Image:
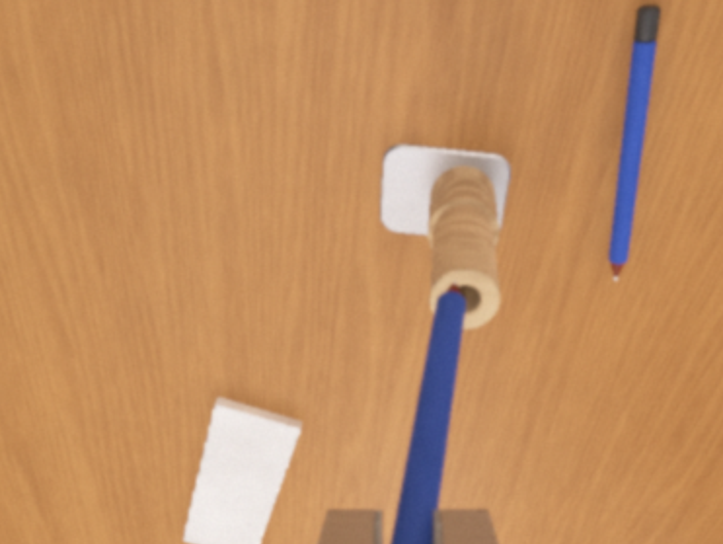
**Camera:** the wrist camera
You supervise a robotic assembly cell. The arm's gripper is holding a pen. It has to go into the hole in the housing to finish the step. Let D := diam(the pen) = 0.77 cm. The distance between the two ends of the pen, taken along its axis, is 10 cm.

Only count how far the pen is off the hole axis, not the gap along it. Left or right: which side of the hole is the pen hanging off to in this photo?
left
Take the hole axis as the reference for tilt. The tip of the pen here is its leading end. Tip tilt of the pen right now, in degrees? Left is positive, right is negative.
-5°
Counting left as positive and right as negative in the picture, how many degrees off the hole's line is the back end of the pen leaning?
5°
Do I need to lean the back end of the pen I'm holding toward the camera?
Yes.
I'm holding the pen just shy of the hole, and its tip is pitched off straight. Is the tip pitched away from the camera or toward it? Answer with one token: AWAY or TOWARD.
TOWARD
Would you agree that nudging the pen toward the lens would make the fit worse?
Yes
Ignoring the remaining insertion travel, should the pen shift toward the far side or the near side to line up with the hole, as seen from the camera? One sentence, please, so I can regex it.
It should shift toward the far side.
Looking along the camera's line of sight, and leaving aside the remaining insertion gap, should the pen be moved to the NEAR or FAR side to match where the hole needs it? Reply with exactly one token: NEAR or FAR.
FAR
